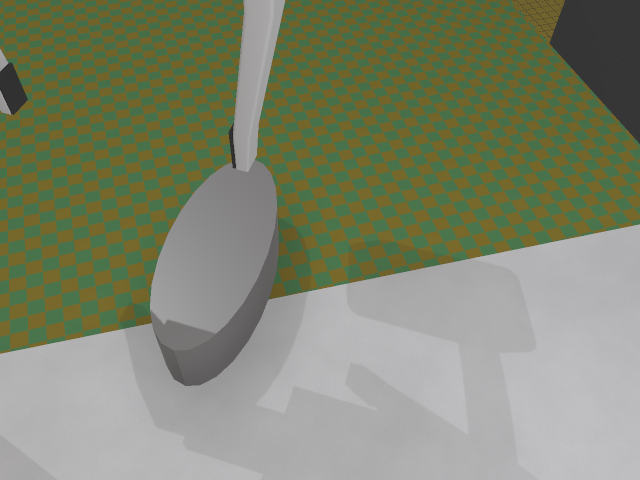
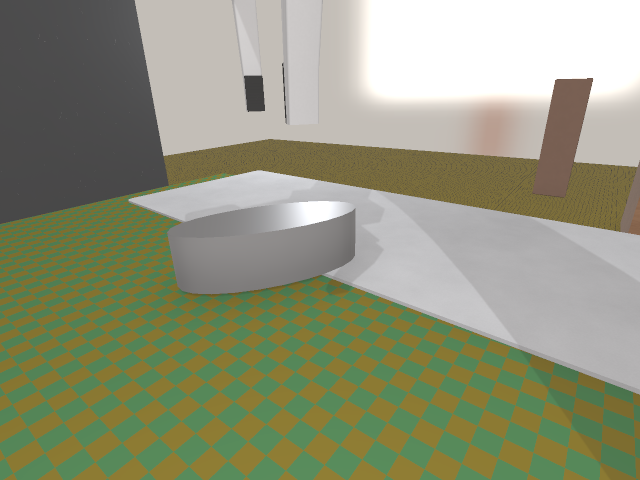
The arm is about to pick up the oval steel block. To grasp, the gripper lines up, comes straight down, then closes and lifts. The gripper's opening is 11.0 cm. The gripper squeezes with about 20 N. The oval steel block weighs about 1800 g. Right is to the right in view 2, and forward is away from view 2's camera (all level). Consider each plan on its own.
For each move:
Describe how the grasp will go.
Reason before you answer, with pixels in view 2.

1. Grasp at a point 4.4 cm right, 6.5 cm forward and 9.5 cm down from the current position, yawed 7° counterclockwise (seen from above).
Open fingertips: (317, 216) and (387, 262)
Their height above the table: 1.2 cm
Way in: clear.
The fingers overlap it by 2.7 cm from their tips.
They meet a corner or a slope.
That's too steep for friction to hold.
Answer: It slips out as the fingers close.

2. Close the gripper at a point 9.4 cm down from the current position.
Open fingertips: (267, 241) and (308, 321)
Their height above the table: 1.4 cm
Way in: a finger hits the oval steel block at (272, 209).
Answer: A finger hits the oval steel block on the way in.
